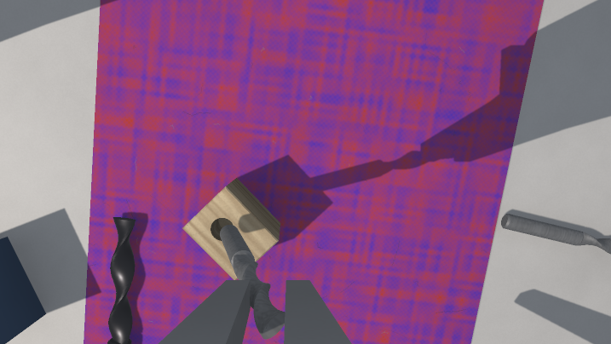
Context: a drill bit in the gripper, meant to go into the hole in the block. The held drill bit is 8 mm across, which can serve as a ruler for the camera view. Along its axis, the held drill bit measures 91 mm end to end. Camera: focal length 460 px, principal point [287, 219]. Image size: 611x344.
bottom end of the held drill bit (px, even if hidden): [229, 233]
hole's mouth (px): [222, 229]
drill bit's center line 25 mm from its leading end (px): [237, 249]
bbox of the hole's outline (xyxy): [210, 217, 234, 240]
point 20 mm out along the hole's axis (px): [215, 239]
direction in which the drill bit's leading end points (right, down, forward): [-0.24, -0.21, 0.95]
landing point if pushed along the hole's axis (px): [231, 229]
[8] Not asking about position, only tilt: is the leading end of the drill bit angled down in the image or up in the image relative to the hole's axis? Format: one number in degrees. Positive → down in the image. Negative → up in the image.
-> -2
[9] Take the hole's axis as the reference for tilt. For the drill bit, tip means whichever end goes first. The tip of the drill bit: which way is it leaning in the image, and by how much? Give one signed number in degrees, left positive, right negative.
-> 14°
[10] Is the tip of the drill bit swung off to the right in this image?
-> No.
